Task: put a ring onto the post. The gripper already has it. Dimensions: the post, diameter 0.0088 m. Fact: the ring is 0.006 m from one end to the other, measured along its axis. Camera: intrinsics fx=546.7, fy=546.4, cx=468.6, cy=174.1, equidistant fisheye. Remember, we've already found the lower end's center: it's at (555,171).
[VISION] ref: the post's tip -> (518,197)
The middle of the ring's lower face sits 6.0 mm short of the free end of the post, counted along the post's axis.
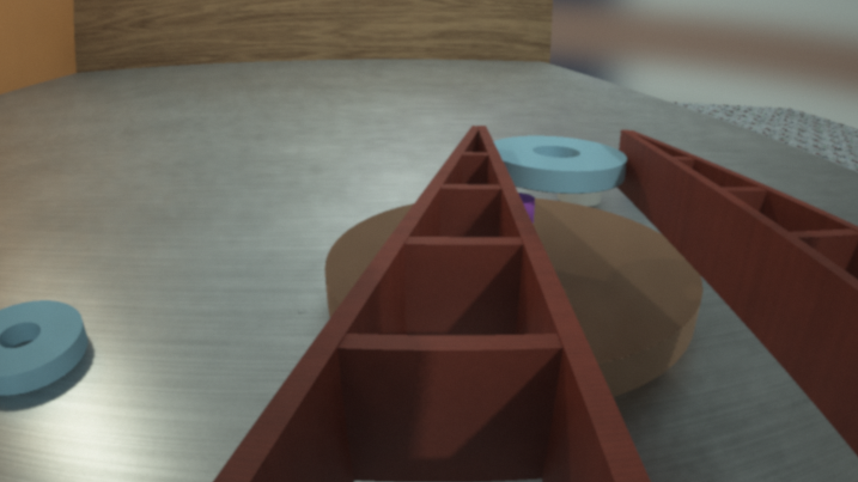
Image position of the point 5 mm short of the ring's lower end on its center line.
(556,153)
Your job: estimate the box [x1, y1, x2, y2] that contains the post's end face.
[501, 192, 535, 203]
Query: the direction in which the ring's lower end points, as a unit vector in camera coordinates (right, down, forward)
[-0.03, 0.96, 0.28]
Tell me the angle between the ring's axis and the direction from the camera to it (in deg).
74.3 deg
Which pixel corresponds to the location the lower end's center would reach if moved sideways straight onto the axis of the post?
(519,175)
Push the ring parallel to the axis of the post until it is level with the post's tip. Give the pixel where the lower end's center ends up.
(553,193)
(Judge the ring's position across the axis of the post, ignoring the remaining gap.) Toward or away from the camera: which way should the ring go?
Toward the camera
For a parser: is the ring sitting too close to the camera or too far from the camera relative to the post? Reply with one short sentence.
It is too far from the camera.
